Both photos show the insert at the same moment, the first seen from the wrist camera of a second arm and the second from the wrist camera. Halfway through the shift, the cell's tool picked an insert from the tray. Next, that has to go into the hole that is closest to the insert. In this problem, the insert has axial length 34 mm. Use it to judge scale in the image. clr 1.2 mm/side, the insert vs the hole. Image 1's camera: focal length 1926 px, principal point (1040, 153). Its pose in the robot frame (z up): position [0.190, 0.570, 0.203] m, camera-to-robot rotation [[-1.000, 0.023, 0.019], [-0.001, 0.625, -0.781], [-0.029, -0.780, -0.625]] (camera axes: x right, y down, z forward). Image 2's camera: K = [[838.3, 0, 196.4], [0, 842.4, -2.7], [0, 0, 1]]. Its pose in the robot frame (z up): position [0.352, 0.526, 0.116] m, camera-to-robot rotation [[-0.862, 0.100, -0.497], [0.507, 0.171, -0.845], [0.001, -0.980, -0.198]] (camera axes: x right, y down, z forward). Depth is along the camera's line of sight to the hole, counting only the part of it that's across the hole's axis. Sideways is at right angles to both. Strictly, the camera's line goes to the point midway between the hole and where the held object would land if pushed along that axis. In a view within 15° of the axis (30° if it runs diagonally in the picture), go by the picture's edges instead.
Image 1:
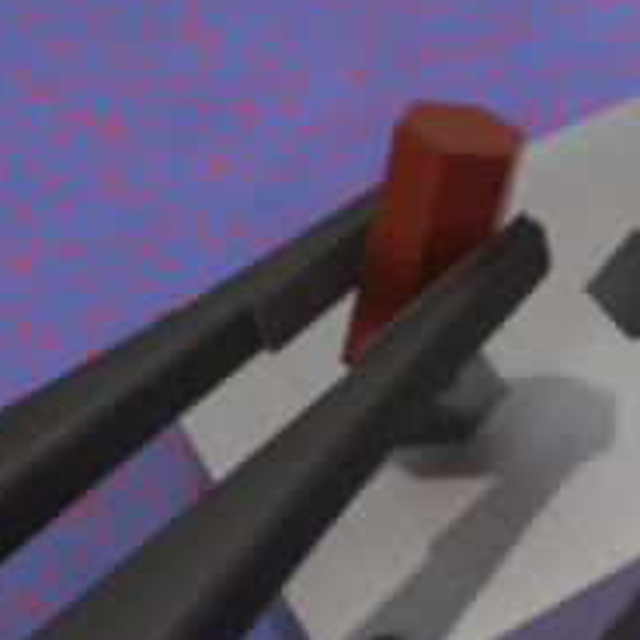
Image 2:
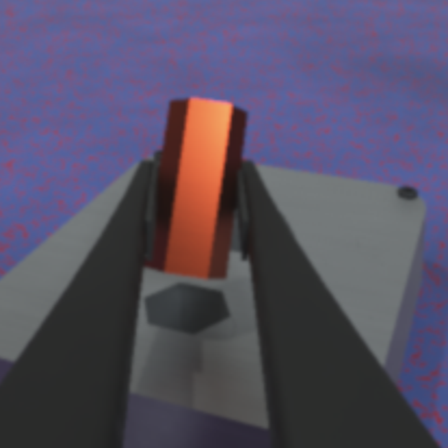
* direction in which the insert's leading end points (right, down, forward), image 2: [-0.15, 0.96, -0.25]
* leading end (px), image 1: (405, 362)
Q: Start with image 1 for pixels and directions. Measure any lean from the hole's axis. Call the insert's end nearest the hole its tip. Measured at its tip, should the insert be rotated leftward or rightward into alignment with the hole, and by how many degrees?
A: Rightward, 26°
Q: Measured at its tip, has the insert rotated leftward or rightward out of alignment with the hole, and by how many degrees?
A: Leftward, 26°
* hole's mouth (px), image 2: (186, 307)
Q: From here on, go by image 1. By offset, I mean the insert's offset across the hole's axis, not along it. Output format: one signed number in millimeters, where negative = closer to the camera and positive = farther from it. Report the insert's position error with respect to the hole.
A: -1.3
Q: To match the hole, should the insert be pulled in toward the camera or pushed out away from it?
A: Pushed out
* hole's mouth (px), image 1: (436, 399)
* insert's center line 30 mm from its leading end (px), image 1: (456, 155)
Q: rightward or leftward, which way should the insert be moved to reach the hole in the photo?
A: rightward
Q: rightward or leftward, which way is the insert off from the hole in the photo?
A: leftward
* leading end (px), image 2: (185, 273)
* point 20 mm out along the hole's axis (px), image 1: (401, 287)
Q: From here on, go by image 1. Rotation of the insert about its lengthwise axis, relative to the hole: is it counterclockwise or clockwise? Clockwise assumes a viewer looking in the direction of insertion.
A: counterclockwise
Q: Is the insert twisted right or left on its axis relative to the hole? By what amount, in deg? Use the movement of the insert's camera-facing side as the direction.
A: right, 21°
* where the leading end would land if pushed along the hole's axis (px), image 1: (421, 411)
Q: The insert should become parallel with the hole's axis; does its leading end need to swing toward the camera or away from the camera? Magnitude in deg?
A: away, 8°
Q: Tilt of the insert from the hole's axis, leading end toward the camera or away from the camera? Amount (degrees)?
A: toward, 8°
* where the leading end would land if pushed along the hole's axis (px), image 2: (185, 314)
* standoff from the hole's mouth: 8.9 mm
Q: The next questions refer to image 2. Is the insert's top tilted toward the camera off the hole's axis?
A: no
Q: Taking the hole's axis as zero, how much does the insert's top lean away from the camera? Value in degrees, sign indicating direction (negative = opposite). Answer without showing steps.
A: +26
